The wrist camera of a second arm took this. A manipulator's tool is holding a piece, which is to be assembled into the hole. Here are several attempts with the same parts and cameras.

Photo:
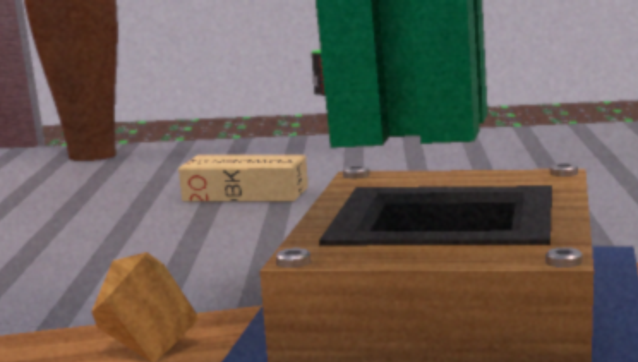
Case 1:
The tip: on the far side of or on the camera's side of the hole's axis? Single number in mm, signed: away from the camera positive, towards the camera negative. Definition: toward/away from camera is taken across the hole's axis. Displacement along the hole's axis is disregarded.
+3

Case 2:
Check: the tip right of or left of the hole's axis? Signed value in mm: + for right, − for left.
-6
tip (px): (412, 130)

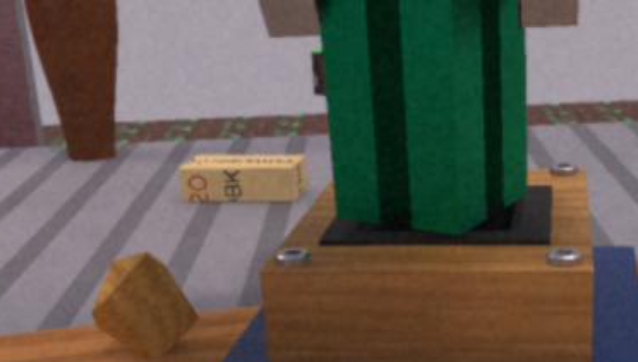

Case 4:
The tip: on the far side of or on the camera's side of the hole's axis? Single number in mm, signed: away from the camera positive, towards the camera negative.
-5

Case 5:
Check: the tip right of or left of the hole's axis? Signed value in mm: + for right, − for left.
-2
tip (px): (433, 205)

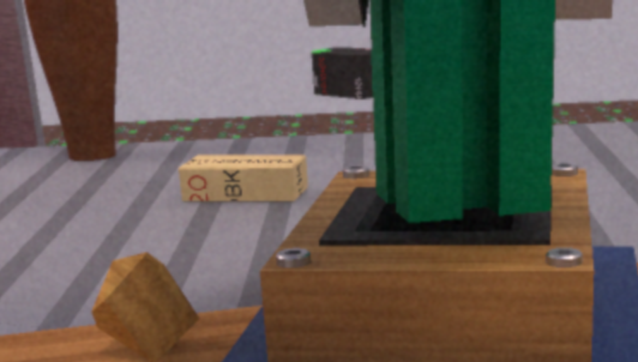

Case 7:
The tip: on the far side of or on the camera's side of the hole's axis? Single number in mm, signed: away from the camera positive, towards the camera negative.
-6

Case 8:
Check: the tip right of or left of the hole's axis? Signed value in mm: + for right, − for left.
+4
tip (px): (460, 201)
